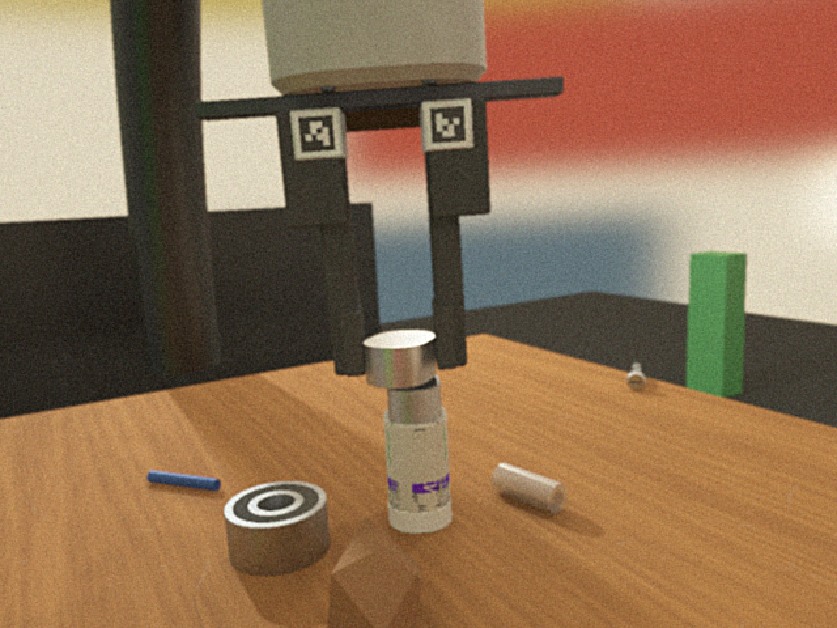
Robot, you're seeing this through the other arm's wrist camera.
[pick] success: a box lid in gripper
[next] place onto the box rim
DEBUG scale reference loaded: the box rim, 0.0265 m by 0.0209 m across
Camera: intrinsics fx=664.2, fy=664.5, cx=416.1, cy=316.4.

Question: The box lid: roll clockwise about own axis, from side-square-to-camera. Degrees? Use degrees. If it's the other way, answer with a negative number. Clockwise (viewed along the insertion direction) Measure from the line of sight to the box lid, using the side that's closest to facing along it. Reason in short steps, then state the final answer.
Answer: Across its bottom, its midline runs from [374, 375] to [430, 379]
Square to the camera, that would run from [370, 379] to [433, 375]
So it's rolled about 26° clockwise
Answer: 26
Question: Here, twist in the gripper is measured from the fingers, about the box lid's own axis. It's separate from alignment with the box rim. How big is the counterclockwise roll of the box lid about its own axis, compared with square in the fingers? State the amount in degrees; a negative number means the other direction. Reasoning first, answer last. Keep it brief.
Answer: Across its bottom, its midline runs from [374, 375] to [430, 379]
Square in the fingers, that would run from [370, 379] to [433, 376]
So it's rolled about 26° clockwise
Answer: -26
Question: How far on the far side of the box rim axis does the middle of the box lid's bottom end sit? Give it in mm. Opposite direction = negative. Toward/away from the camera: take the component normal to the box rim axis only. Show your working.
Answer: Bottom at [401, 377], box rim at [413, 381]
Gap along the axis ≈ 1.0 mm
Pushed straight on, it lands at [401, 380]
Its miss has a component of 2.2 px farther from the camera
Scale that way ≈ 0.69 px/mm
Offset = 2.2 / 0.69 = 3.2 mm
Answer: 3.2
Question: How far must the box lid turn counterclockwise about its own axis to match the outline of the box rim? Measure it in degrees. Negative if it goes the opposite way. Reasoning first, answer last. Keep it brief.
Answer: Across its bottom, its midline runs from [374, 375] to [430, 379]
Matched to the box rim, that would run from [370, 379] to [433, 376]
So it's rolled about 26° clockwise
Answer: 26
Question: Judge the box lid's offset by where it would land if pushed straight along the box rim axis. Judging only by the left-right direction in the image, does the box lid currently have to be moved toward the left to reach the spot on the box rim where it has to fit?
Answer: No
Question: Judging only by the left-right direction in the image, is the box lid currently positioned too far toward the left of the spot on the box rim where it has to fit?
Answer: Yes
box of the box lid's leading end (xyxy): [366, 367, 436, 388]
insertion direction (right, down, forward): [0.05, 0.98, 0.18]
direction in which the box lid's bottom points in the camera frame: [0.05, 0.98, 0.18]
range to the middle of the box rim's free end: 26.3 cm
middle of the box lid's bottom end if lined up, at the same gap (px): [413, 379]
